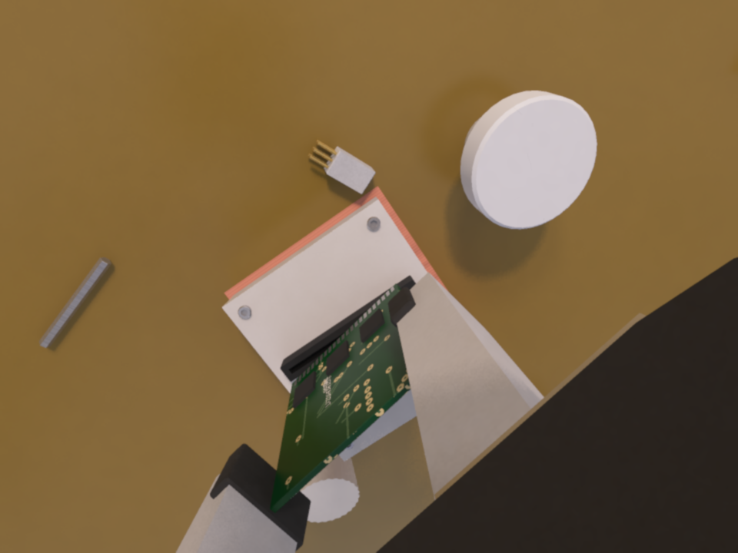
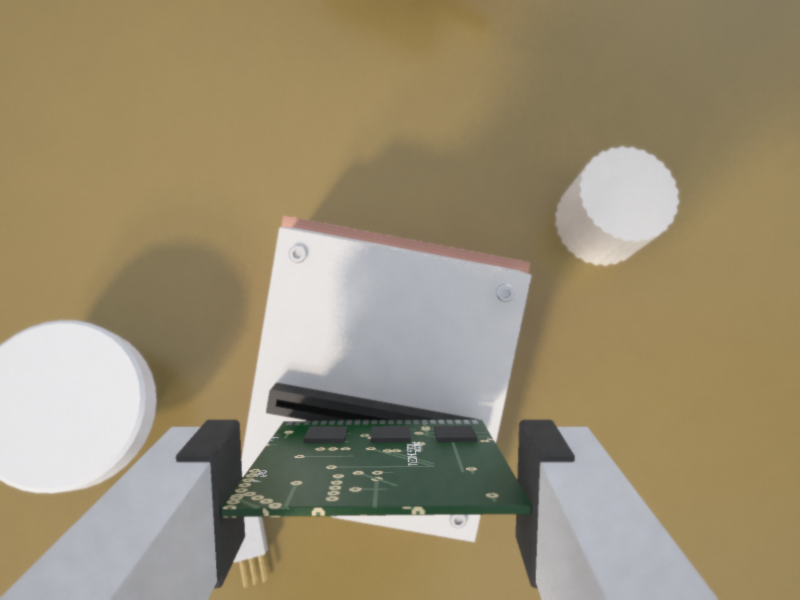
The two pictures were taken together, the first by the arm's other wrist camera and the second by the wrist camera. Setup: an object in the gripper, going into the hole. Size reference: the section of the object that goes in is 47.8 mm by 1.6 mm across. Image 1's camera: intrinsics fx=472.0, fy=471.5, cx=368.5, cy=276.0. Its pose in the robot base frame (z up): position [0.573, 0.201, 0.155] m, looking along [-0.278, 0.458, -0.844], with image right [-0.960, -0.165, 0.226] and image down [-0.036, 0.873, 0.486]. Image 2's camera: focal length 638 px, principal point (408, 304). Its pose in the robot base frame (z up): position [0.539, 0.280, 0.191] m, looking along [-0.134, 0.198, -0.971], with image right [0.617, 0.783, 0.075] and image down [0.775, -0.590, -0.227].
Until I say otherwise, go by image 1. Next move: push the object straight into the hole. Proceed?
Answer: Not yet. Swing the object's rear end 2° to the left and 3° toward the viewer, pivoting on its leading end. Turn it 11° clockwise, as seen from its rear end. Move the object 1.8 mm to the right and 1.2 mm toward the viewer. Then push it straight in.
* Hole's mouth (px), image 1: (350, 331)
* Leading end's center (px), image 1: (344, 335)
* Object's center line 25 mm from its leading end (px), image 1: (346, 371)
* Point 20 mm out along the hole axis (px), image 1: (349, 355)
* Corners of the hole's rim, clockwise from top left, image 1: (288, 369), (410, 288), (413, 293), (292, 373)
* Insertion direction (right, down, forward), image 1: [-0.03, -0.22, 0.98]
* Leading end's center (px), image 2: (383, 423)
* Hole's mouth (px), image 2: (374, 420)
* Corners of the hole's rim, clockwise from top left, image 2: (277, 399), (472, 434), (470, 441), (275, 406)
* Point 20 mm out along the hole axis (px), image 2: (370, 449)
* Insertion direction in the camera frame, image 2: [-0.01, -0.12, 0.99]
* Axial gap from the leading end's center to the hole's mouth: 0.5 mm
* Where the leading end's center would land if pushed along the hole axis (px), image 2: (383, 422)
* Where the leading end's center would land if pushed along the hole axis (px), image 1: (344, 335)
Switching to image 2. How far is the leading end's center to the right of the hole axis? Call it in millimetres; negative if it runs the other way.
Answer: +2.2
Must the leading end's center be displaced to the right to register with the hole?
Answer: No
